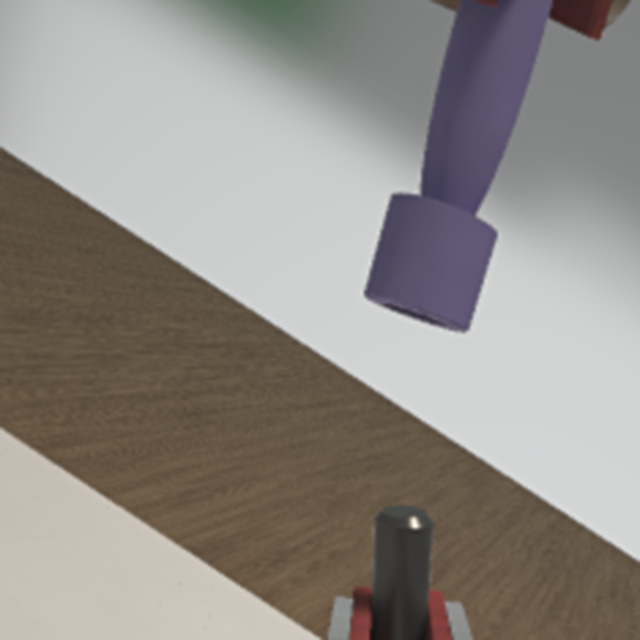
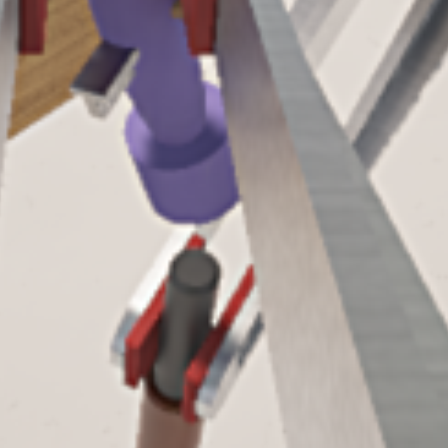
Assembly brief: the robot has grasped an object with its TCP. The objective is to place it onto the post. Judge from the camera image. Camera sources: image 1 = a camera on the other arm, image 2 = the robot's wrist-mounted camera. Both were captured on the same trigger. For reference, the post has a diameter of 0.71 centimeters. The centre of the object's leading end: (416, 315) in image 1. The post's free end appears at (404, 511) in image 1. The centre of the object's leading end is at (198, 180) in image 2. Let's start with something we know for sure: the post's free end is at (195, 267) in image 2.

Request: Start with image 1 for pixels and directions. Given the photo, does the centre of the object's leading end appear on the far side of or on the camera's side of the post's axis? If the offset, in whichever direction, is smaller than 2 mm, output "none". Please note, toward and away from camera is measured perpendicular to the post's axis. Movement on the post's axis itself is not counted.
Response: Far side
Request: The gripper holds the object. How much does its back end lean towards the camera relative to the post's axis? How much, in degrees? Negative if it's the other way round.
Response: -10
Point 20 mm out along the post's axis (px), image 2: (210, 171)
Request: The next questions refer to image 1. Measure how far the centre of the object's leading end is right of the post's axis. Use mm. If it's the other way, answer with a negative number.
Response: 0.0
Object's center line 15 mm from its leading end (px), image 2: (170, 98)
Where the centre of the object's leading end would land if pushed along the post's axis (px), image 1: (405, 504)
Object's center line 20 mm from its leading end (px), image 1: (469, 129)
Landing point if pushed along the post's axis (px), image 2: (182, 285)
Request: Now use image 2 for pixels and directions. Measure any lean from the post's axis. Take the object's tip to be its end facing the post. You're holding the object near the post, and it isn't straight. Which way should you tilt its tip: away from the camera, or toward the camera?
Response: toward
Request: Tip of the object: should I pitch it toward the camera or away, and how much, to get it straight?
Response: Toward, 3°
